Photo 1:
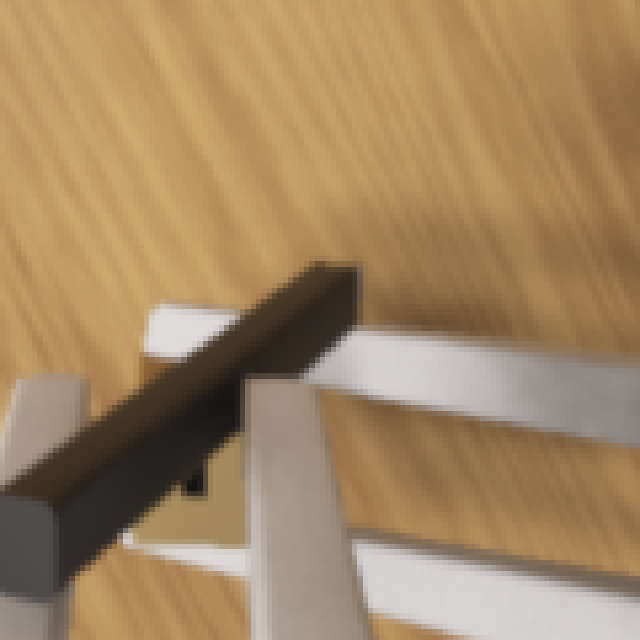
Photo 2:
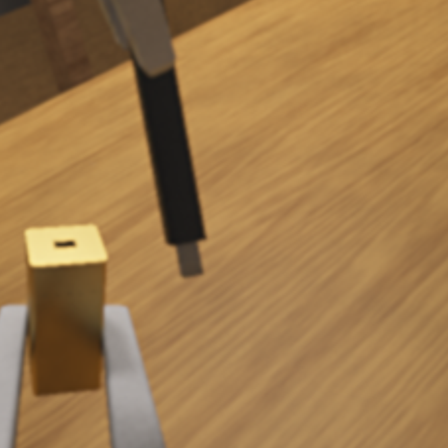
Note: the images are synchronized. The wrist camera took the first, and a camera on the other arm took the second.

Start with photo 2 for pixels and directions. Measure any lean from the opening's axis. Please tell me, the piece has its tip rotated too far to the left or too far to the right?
Too far to the right.

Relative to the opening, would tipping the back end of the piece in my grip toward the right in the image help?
Yes

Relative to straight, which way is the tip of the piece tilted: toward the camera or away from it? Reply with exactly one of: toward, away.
toward

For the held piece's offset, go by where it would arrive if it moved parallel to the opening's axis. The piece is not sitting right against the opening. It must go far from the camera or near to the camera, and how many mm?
Far from the camera, by 11.3 mm.

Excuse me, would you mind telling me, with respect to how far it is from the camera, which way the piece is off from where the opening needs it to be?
Too near the camera

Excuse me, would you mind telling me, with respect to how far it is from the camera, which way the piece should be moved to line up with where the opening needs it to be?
Farther from the camera

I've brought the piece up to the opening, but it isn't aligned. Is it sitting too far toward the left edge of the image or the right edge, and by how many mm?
The right edge, 26.5 mm

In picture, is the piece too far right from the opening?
Yes

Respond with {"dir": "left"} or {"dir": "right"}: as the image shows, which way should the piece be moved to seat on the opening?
{"dir": "left"}
